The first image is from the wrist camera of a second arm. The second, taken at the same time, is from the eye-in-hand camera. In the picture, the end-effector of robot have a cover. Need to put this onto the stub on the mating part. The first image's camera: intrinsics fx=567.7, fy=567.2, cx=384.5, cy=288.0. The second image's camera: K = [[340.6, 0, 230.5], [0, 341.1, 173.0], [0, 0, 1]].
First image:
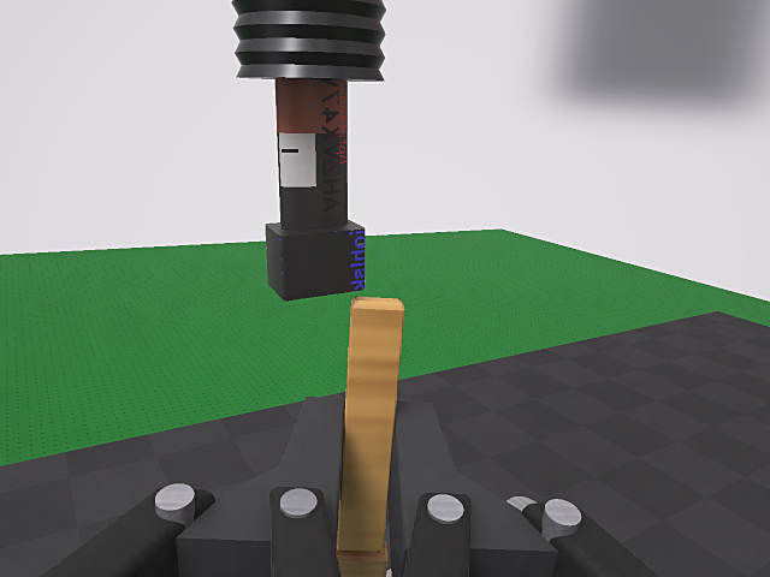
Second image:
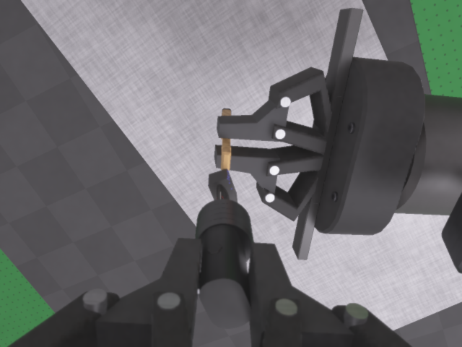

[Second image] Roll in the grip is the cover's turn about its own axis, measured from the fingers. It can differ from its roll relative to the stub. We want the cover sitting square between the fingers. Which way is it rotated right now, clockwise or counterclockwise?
Right now it's rotated counterclockwise, by 23°.
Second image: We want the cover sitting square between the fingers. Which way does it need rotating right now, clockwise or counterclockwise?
It needs rotating clockwise, by 23°.
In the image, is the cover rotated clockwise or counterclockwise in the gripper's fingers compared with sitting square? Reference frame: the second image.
counterclockwise
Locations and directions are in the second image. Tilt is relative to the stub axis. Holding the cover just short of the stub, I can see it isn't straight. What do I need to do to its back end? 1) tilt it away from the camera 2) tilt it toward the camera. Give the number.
2
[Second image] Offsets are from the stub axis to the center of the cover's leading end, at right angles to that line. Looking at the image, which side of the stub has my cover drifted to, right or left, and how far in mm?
Left, 1 mm
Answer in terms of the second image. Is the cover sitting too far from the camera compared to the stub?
Yes
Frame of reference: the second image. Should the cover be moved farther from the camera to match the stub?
No
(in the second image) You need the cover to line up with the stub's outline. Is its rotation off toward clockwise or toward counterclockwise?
It's off toward counterclockwise.
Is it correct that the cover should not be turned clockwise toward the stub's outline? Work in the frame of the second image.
No
